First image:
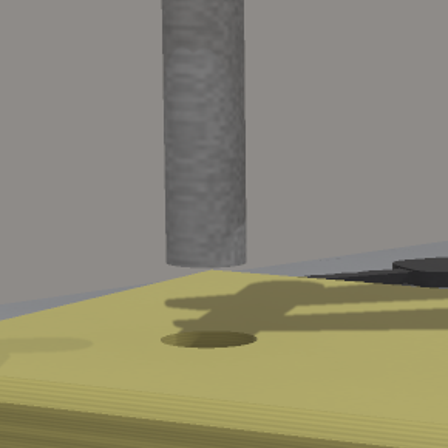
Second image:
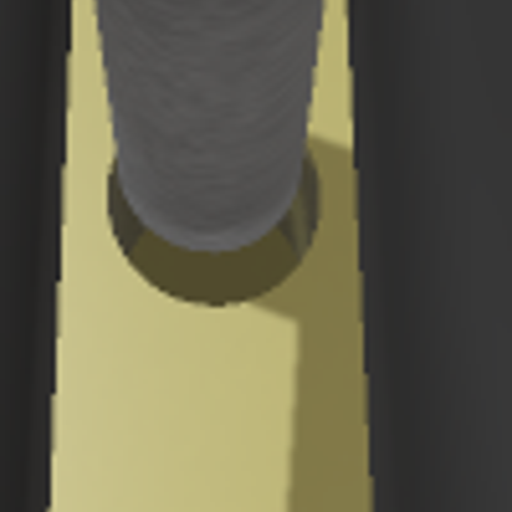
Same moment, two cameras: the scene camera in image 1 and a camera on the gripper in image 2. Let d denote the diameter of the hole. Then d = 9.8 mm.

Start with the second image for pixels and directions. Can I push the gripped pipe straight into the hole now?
Yes. It's lined up and straight, so slide it straight in.
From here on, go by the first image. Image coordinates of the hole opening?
(209, 339)
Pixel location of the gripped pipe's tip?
(206, 262)
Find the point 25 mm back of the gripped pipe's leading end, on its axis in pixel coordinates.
(203, 11)
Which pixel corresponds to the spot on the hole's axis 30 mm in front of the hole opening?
(205, 41)
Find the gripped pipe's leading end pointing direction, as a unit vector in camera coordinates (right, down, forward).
[-0.02, 0.98, 0.19]
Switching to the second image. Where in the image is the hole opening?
(213, 195)
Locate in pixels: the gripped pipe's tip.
(209, 157)
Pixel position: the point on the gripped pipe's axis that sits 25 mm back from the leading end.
(209, 18)
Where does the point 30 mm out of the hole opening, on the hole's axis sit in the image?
(214, 42)
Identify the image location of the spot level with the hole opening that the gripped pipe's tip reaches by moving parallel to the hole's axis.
(209, 191)
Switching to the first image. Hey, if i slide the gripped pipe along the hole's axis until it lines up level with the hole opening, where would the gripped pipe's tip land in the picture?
(207, 339)
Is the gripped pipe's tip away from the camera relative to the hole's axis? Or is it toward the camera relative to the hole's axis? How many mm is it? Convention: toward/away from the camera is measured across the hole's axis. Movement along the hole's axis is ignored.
Toward, 0.2 mm
